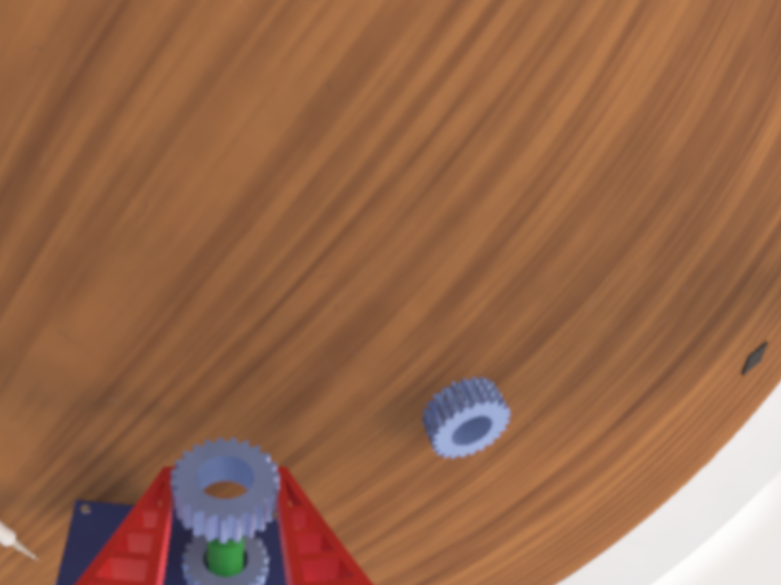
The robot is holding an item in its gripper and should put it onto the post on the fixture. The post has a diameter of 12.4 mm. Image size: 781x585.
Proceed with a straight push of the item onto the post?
Yes. It's lined up and straight, so slide it straight on.
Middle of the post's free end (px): [225, 530]
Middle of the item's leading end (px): [225, 501]
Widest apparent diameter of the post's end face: 26 px
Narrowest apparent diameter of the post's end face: 20 px
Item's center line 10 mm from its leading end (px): [225, 483]
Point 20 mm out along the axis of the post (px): [225, 500]
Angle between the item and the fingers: 71°
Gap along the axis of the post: 21 mm
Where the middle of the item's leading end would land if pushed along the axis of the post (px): [225, 533]
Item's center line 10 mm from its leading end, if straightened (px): [225, 483]
